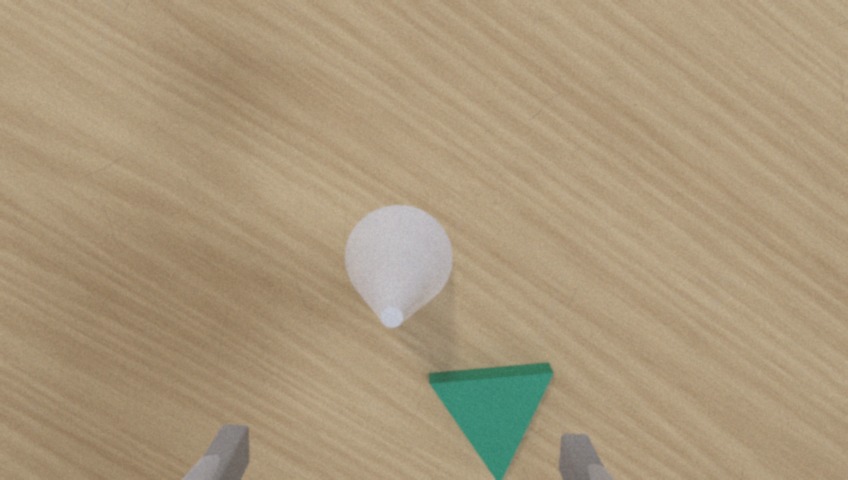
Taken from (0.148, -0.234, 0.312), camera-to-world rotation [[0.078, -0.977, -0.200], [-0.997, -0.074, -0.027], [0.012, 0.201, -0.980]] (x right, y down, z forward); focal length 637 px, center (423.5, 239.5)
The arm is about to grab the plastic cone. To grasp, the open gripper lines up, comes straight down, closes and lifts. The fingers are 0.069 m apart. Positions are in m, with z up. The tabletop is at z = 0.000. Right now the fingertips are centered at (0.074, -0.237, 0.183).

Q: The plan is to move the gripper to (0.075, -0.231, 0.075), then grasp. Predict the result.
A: It's held firmly, and lifts cleanly.

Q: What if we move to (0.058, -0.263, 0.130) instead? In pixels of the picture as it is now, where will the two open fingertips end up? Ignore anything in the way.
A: (374, 409) and (596, 415)

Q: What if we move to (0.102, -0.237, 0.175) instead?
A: (261, 311) and (566, 320)
